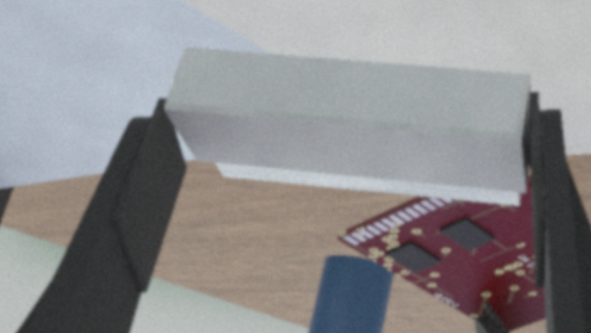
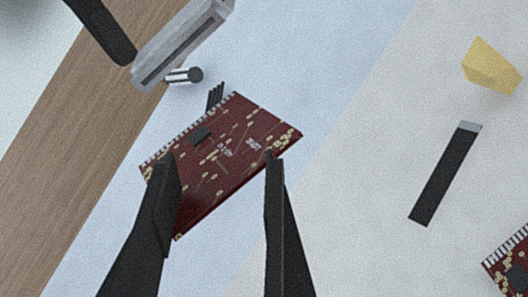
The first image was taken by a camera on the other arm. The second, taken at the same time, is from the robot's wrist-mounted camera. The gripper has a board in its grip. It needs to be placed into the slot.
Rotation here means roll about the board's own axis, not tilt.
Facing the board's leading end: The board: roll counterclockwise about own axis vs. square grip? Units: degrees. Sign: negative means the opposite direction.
-32

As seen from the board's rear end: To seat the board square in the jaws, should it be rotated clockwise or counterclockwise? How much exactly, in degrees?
32° clockwise

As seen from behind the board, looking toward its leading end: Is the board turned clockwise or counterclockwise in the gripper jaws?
Counterclockwise
